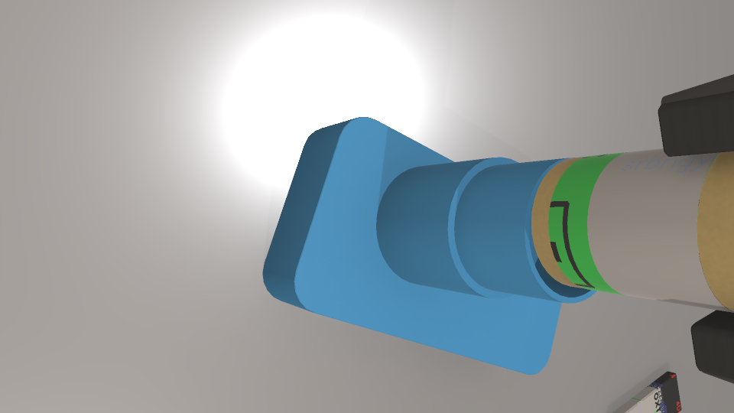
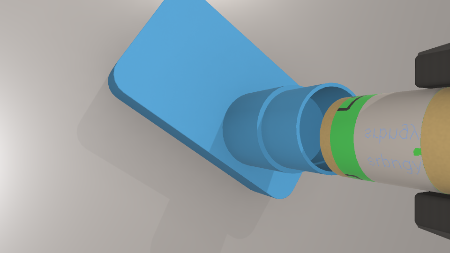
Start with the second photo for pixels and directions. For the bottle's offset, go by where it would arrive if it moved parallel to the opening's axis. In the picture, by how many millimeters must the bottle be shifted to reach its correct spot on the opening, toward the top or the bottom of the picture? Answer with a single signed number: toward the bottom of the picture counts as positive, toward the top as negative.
-2.7 mm
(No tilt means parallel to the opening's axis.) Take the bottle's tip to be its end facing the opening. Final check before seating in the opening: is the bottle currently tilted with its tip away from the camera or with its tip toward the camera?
It is tilted with its tip 3° toward the camera.
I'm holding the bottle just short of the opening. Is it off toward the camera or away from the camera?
It's off away from the camera.
